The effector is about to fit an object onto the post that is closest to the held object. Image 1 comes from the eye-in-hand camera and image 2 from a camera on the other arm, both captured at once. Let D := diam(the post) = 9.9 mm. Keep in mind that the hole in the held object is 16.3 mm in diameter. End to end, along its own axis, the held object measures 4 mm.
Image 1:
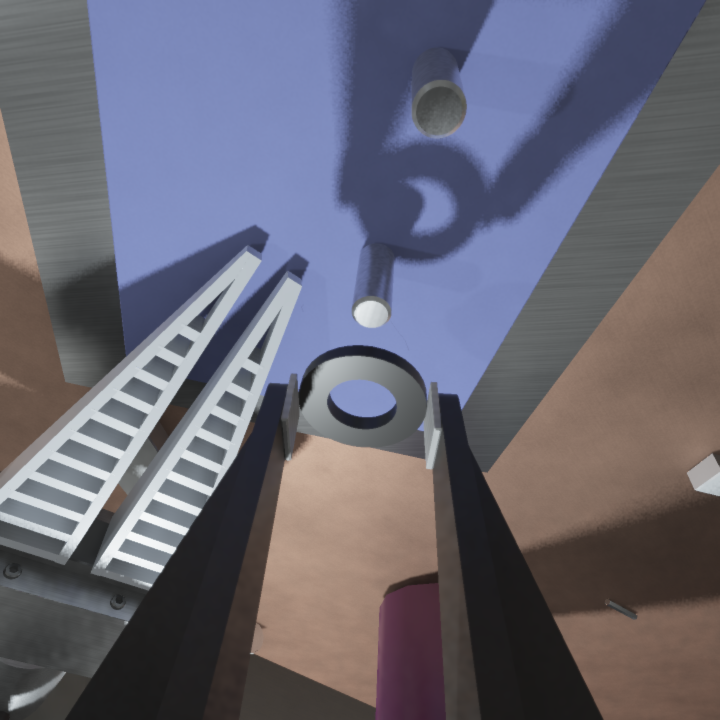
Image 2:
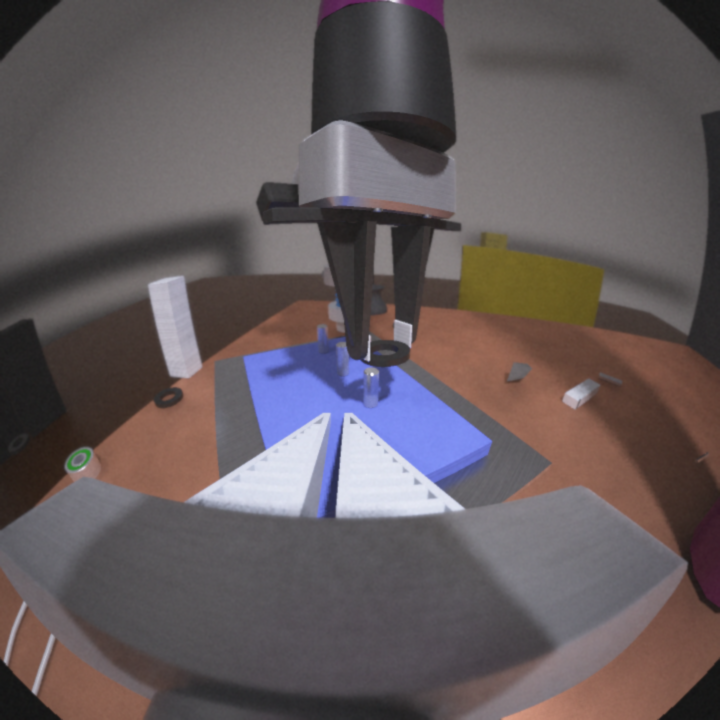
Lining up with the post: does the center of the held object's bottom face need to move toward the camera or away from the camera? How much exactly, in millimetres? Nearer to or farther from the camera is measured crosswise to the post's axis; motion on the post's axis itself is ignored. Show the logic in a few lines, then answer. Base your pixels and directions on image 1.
Image 1: leading end at (363, 393), post at (371, 314)
Image 2: leading end at (384, 355), post at (371, 370)
Let g be the gap along the axis, d the offset away from image 1's camera, and s the offset to the right in image 1
s ≈ 0.1 mm
In image 1 it looks 18.8 mm out along the axis: 0.62 g + 0.79 d = 18.8
In image 2 it looks 8.5 mm out along the axis: 0.88 g - 0.37 d + 0.29 s = 8.5
Solving: g = 14.8 mm, d = 12.2 mm
Final answer: Toward, 12.2 mm

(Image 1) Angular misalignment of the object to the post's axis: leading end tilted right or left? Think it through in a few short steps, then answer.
Leading end at (363, 393)
10 mm back along its center line: (358, 424)
If it were straight, that would be at (360, 426)
The difference has a component of 1.4 px left
At about 4.48 px/mm, that's 1.4 / 4.48 = 0.3 mm
Its back end leans asin(0.3 / 10) = 2° that way, so its leading end points right
Final answer: Right

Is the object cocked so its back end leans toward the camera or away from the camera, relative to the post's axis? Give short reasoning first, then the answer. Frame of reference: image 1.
If it were straight, the object would be seen about 47° from end-on
It's seen about 45° from end-on
Its back end leans 47 - 45 = 2° toward the camera, so its leading end points away from the camera
Final answer: Toward
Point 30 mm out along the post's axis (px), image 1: (361, 407)
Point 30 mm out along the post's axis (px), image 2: (371, 325)
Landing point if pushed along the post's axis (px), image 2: (383, 378)
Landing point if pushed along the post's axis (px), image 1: (367, 351)

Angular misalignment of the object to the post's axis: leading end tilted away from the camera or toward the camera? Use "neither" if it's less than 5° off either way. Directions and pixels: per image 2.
neither

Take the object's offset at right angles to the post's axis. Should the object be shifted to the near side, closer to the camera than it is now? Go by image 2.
No
